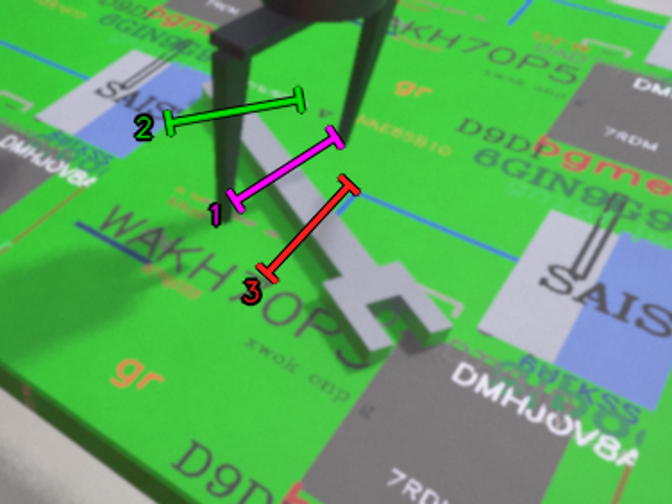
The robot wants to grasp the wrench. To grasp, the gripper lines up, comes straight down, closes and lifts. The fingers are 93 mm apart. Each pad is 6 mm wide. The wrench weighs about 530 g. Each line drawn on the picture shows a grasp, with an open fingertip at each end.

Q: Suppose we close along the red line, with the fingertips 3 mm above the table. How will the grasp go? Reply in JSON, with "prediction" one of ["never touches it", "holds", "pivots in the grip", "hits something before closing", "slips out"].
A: {"prediction": "pivots in the grip"}
